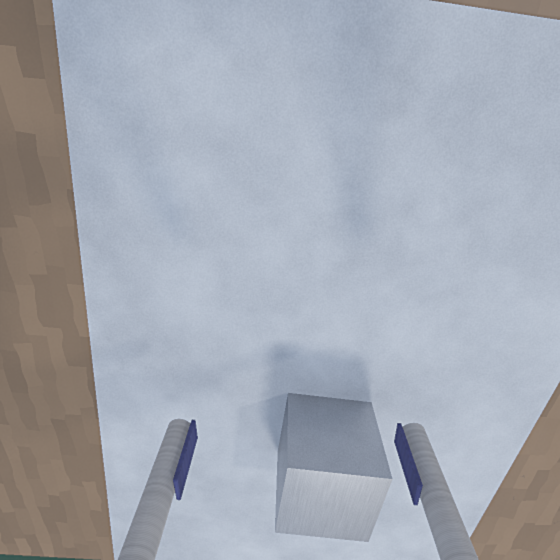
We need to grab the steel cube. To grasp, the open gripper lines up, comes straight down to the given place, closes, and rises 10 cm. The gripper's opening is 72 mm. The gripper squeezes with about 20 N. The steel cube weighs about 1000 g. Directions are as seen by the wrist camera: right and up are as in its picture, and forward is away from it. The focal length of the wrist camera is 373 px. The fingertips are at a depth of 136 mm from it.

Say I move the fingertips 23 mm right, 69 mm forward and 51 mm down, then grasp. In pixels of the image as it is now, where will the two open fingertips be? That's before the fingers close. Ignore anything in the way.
[267, 471] and [399, 474]

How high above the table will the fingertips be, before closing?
32 mm

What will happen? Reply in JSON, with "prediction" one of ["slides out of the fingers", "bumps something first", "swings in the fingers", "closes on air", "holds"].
{"prediction": "holds"}

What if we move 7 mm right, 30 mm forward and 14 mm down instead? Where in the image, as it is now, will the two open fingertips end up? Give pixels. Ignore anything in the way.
[228, 432] and [390, 435]

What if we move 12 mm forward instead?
[203, 416] and [386, 419]
